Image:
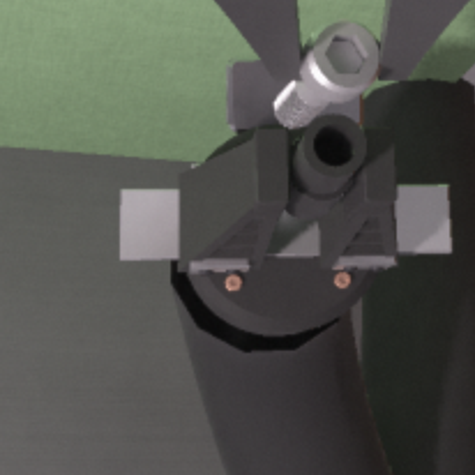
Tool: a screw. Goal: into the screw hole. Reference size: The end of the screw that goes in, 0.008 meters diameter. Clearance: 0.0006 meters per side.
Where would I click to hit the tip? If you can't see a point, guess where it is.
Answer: (293, 108)

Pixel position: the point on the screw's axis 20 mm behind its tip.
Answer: (318, 83)

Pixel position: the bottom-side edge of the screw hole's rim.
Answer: (334, 166)

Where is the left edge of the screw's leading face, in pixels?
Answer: (273, 107)

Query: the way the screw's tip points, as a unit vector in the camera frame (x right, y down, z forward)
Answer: [-0.26, 0.26, 0.93]

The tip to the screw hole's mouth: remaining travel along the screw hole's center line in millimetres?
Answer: Unclear from nearly end-on: about 9 to 33 mm. A side view would help.

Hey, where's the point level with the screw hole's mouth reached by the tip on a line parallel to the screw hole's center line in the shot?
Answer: (283, 133)

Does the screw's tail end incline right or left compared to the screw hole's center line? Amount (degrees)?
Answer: 7 deg right

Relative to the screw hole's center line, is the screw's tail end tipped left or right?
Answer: right

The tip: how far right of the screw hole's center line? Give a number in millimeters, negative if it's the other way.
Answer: -10.9

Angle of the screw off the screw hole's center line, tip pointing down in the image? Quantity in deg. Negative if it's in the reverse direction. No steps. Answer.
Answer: 0

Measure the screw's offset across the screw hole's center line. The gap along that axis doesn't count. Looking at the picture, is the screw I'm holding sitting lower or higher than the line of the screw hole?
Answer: higher

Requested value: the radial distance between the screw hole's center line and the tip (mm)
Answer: 11.2
